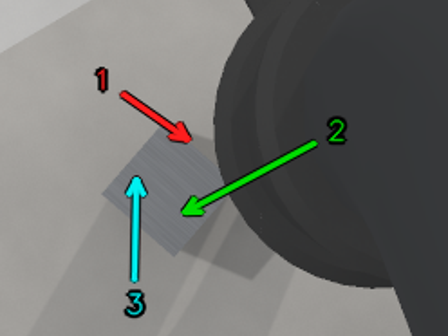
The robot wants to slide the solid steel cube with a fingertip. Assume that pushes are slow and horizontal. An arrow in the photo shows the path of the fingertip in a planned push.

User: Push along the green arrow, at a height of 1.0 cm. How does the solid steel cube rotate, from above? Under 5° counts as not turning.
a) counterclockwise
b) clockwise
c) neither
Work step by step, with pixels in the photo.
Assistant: The push goes from (314, 143) to (185, 212).
In the photo, it goes mostly left.
The center of mass is at (171, 188).
The push's line passes below the center of mass.
Pushing left, below the center of mass, turns it clockwise.
Answer: b
